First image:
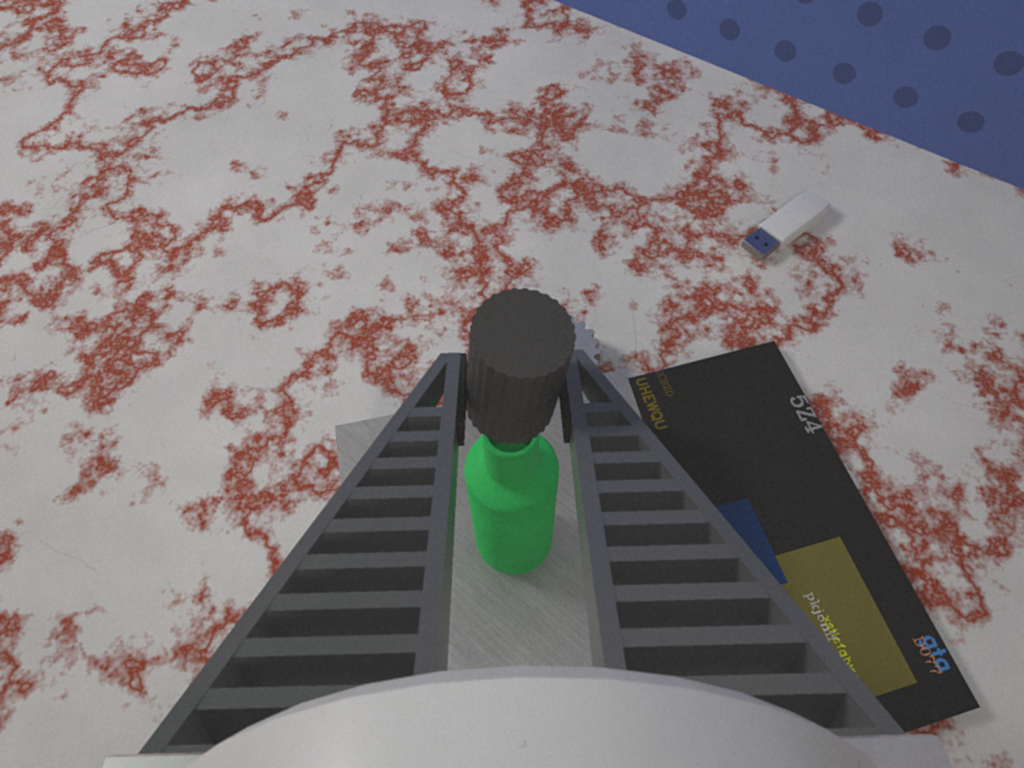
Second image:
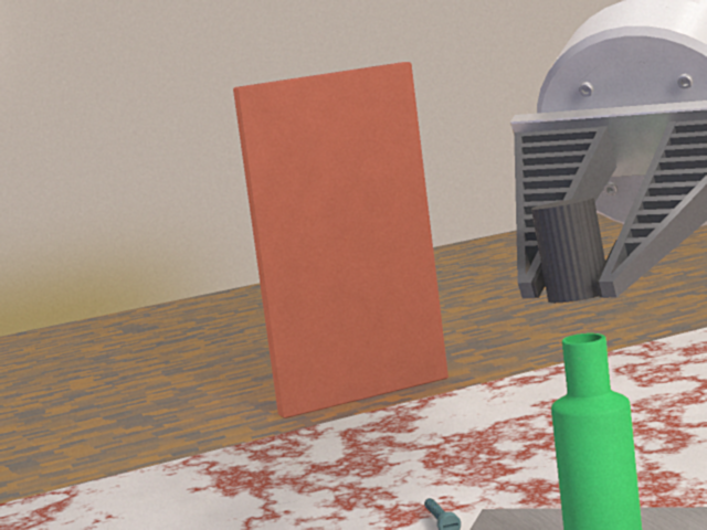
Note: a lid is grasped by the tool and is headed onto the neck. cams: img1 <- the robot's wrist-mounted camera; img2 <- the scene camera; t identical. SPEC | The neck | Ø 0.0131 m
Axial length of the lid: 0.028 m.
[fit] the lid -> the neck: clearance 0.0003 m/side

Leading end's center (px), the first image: [509, 403]
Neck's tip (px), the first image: [510, 430]
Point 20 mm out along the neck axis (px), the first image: [508, 386]
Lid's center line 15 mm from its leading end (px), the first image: [516, 368]
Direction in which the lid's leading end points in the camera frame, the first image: [-0.09, 0.47, 0.88]
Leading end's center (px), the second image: [579, 296]
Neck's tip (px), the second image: [583, 338]
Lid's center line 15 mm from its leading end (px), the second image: [570, 247]
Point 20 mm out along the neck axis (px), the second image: [577, 273]
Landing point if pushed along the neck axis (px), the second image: [583, 338]
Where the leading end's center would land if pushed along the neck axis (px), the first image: [510, 430]

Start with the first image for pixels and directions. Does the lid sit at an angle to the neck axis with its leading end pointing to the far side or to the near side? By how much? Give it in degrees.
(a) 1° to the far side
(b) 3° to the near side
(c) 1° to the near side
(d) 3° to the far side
d

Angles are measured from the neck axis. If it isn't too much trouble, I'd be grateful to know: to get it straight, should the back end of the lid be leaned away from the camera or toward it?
Away

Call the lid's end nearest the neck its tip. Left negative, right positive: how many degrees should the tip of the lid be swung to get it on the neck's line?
6°

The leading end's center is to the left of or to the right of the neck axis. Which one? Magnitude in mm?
0 mm

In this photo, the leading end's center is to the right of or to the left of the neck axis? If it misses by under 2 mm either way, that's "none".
none

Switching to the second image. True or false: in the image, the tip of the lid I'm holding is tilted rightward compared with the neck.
True

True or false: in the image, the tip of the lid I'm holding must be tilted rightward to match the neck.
False

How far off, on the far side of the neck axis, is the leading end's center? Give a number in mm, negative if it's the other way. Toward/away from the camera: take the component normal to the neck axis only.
0
